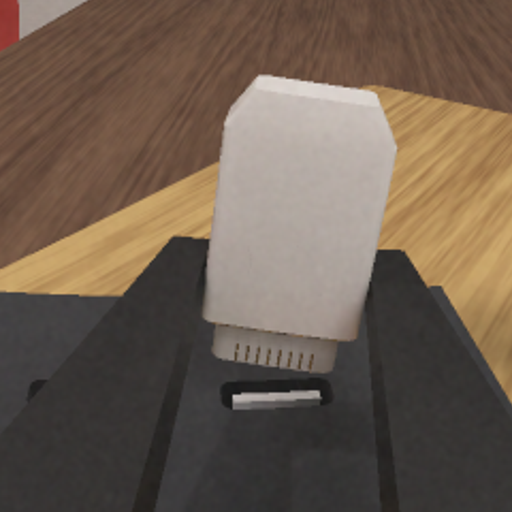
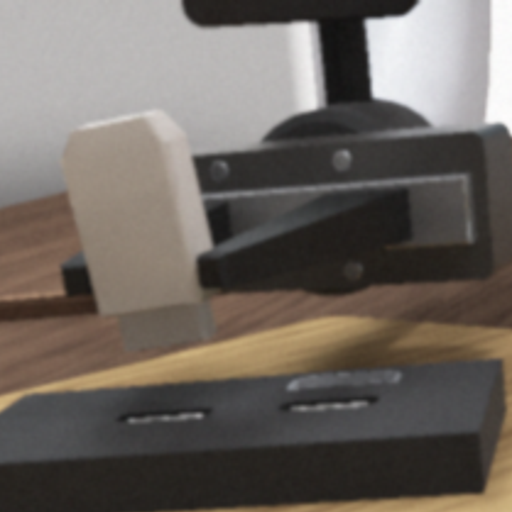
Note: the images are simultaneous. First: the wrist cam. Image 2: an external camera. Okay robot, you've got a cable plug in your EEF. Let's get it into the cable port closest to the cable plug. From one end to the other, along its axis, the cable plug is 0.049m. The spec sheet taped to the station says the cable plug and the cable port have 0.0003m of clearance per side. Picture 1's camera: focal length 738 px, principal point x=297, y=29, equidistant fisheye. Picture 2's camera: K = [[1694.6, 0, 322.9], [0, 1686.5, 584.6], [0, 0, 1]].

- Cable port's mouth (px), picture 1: x=276, y=393
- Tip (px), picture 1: x=273, y=354
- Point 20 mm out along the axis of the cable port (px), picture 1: x=281, y=311
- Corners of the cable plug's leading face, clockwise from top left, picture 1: x=216, y=333, x=332, y=350, x=333, y=375, x=210, y=358
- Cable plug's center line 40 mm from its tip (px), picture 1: x=308, y=143
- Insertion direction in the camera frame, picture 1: [-0.06, 0.97, 0.23]
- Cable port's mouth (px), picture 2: x=164, y=414
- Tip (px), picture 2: x=171, y=342
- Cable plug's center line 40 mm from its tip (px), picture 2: x=126, y=161
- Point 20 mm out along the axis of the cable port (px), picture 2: x=151, y=325
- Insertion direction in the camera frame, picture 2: [0.11, 0.94, 0.31]
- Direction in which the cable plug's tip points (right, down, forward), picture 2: [0.21, 0.92, 0.32]
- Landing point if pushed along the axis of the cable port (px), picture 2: x=180, y=407
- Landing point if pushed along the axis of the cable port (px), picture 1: x=270, y=415
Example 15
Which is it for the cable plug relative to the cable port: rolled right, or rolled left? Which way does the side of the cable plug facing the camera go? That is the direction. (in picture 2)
Left
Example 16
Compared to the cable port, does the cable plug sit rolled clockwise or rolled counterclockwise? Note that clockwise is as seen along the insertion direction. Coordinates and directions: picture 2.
Clockwise
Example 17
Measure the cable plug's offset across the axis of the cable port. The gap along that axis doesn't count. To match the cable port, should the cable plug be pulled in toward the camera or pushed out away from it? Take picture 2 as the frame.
Pulled in
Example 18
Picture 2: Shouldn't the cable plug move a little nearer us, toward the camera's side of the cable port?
Yes
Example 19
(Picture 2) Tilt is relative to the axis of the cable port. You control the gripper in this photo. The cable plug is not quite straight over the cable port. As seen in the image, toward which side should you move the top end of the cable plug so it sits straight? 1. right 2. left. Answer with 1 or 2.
1
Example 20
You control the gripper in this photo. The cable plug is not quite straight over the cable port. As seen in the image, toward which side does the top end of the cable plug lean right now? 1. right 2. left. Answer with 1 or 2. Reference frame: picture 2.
2
